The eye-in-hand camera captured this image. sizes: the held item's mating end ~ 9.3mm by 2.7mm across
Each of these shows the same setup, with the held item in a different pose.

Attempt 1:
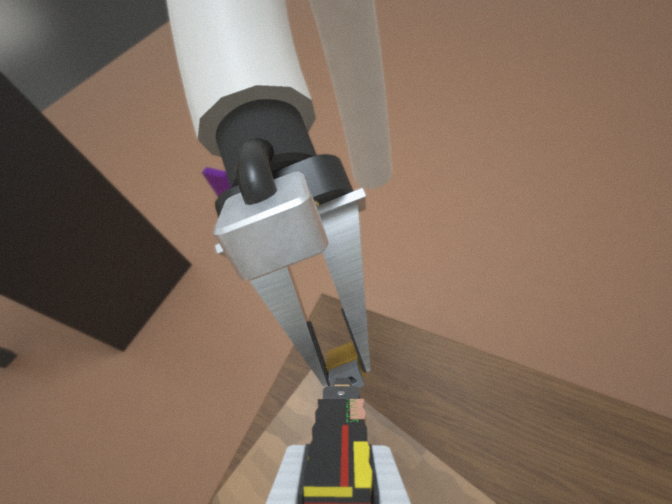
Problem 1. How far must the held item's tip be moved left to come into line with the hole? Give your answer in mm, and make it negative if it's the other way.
-2
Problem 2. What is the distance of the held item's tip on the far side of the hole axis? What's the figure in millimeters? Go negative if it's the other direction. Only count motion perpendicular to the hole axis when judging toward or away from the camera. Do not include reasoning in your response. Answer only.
-4
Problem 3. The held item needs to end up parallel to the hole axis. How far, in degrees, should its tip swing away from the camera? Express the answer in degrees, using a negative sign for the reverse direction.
0
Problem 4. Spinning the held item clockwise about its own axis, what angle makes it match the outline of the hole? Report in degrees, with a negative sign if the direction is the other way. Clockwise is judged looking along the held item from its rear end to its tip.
-20
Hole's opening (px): (346, 382)
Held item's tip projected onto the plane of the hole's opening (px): (342, 374)

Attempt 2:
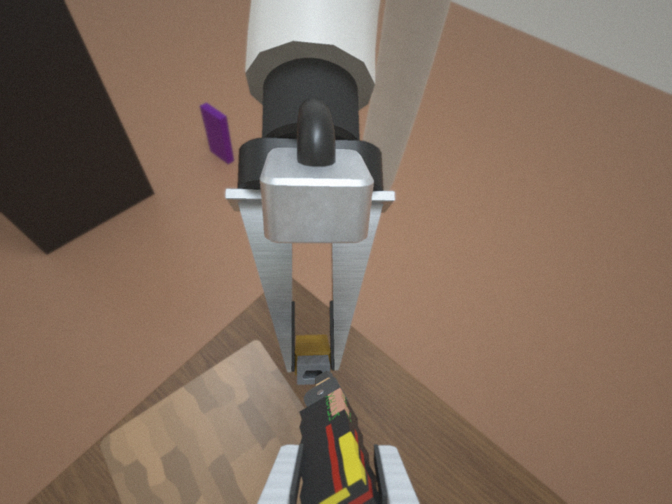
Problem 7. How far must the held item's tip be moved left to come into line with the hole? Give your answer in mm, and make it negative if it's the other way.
4
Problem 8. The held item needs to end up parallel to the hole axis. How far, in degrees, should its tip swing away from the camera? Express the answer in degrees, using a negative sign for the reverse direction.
0
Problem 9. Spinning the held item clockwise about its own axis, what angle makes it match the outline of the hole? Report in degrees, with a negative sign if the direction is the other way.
28
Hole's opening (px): (313, 374)
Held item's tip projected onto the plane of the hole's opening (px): (322, 373)

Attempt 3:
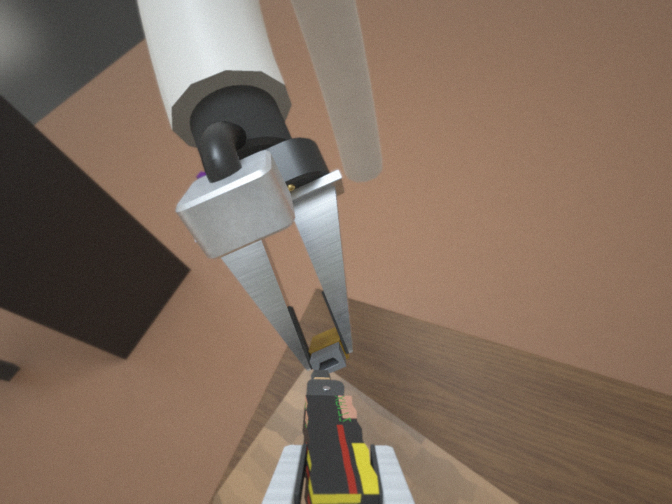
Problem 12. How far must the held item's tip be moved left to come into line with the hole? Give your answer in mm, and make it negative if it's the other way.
-3
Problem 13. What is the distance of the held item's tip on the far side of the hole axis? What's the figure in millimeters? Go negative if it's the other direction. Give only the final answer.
2
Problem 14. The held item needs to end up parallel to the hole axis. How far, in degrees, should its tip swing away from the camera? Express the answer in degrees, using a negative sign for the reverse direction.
3
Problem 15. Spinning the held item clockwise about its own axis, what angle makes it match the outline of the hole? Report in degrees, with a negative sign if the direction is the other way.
-29
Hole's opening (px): (328, 364)
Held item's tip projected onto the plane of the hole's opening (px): (321, 367)

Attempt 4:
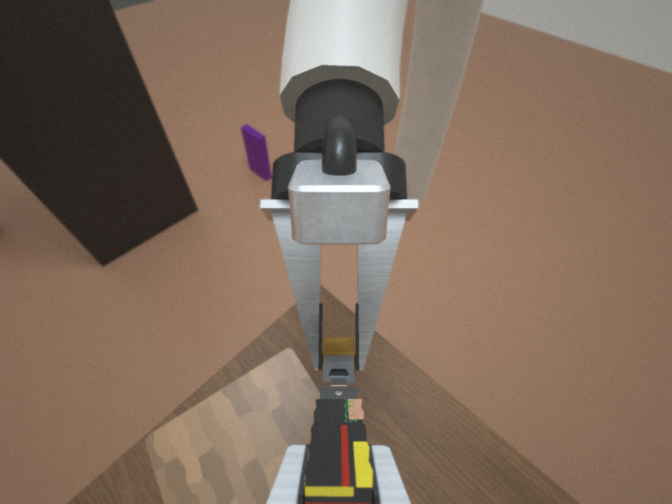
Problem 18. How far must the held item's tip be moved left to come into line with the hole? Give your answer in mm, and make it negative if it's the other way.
0
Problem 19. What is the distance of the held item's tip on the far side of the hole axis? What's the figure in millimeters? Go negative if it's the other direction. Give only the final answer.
0
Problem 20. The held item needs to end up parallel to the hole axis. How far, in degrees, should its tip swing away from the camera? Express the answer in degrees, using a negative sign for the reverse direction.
0
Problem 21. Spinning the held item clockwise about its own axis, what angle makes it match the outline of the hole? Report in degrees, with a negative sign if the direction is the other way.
0
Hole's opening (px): (338, 372)
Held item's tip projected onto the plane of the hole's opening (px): (338, 372)

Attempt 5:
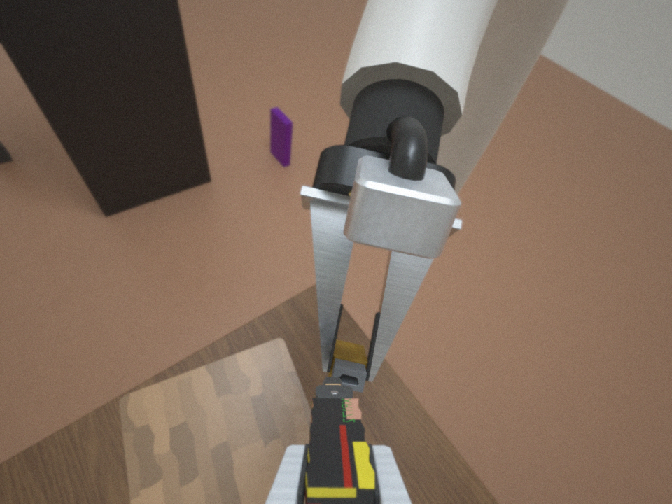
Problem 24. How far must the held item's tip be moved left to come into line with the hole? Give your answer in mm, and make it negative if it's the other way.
-8
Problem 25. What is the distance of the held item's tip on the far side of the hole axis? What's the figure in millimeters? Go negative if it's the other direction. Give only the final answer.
-2
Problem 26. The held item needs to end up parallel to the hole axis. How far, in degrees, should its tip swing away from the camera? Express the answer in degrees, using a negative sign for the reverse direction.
1
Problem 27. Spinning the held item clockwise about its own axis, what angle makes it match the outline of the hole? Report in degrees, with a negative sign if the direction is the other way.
10
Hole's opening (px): (348, 379)
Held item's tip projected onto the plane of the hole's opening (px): (332, 376)
